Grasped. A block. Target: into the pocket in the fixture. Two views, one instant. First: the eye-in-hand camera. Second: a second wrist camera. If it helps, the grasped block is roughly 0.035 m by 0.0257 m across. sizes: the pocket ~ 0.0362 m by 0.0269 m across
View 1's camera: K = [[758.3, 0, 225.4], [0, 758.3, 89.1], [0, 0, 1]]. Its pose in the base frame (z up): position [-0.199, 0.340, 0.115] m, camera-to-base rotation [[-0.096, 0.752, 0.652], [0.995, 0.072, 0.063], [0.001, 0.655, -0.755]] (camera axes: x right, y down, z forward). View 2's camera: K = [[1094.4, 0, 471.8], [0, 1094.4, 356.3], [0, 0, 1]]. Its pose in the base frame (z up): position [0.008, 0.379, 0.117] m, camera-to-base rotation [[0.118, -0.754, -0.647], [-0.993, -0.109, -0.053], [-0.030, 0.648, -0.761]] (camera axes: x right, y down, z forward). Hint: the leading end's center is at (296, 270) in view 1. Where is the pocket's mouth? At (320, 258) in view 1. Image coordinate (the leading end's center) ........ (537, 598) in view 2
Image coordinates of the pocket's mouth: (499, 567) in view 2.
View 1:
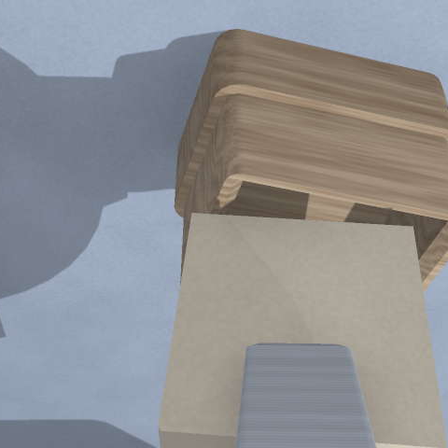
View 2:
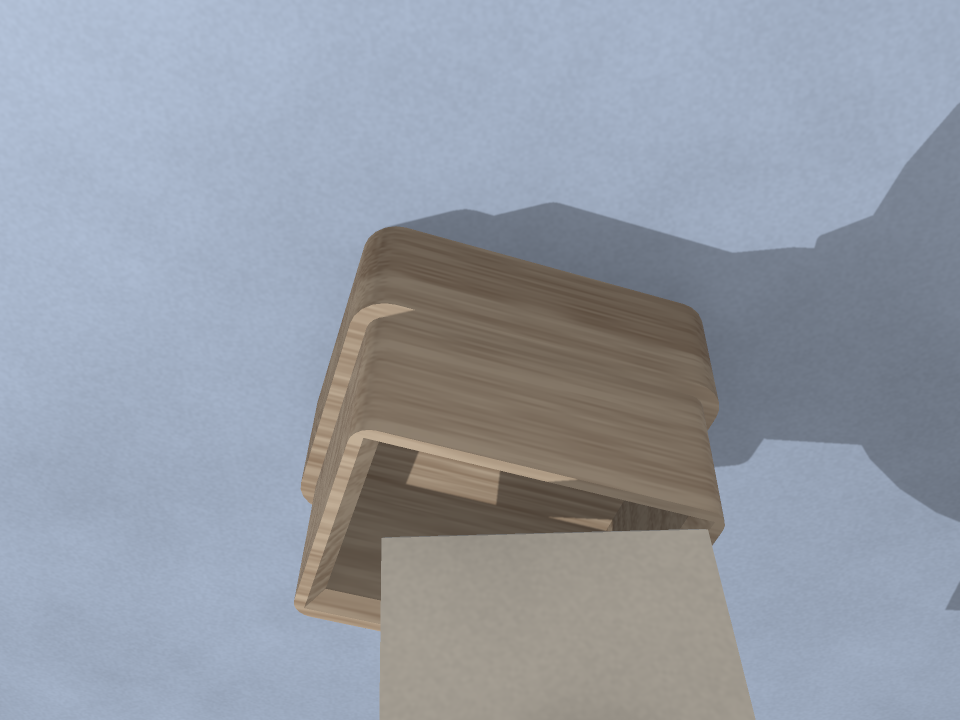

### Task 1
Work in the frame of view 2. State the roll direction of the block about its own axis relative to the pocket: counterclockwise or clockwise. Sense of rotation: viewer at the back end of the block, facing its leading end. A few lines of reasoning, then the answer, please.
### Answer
Across its leading end, its midline runs from (388, 602) to (684, 594)
Matched to the pocket, that would run from (393, 578) to (672, 616)
So it's rolled about 16° counterclockwise
=> counterclockwise

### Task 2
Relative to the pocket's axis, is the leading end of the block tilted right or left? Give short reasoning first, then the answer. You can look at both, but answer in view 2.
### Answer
Leading end at (537, 598)
10 mm back along its center line: (546, 677)
If it were straight, that would be at (539, 673)
The difference has a component of 7.2 px right
At about 9.24 px/mm, that's 7.2 / 9.24 = 0.8 mm
Its back end leans asin(0.8 / 10) = 5° that way, so its leading end points left
=> left

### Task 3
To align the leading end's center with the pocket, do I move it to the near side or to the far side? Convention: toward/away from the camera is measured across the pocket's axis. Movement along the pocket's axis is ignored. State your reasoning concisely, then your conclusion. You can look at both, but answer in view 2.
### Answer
View 2: leading end at (537, 598), pocket at (499, 567)
View 1: leading end at (296, 270), pocket at (320, 258)
Let g be the gap along the axis, d the offset away from view 2's camera, and s the offset to the right in view 2
s ≈ 4.4 mm
In view 2 it looks 3.4 mm out along the axis: 0.78 g + 0.63 d - 0.01 s = 3.4
In view 1 it looks 1.6 mm out along the axis: 0.81 g - 0.59 d - 0.06 s = 1.6
Solving: g = 3.3 mm, d = 1.4 mm
=> near side
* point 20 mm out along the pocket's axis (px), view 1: (333, 365)
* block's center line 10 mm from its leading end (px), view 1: (296, 320)
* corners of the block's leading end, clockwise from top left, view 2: (385, 537), (702, 528), (668, 650), (391, 659)
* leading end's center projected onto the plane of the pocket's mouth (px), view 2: (537, 575)
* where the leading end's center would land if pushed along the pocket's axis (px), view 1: (295, 254)

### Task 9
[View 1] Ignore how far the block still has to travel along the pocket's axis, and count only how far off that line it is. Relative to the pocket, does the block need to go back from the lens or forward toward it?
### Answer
Back from the lens, 1.8 mm.

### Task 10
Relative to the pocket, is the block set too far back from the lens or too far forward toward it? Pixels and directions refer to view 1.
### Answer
Too far forward toward the lens, 1.8 mm.
